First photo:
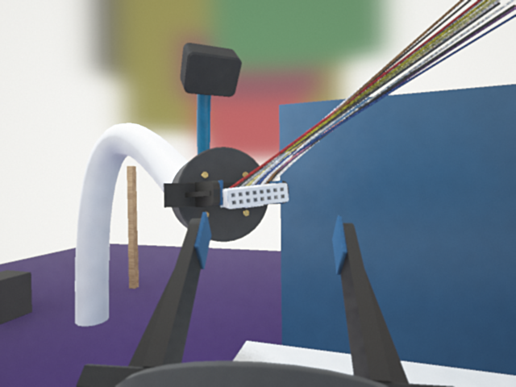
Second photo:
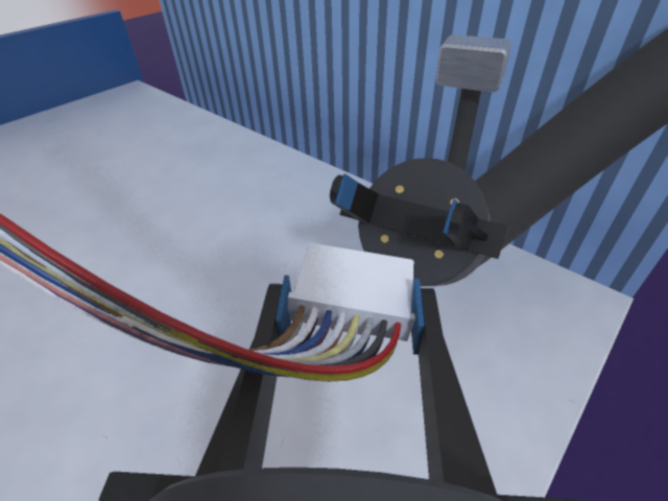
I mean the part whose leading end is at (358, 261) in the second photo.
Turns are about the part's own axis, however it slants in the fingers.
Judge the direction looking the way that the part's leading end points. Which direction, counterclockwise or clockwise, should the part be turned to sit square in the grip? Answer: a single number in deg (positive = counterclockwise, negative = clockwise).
6
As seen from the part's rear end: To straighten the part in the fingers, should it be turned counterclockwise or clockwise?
Counterclockwise
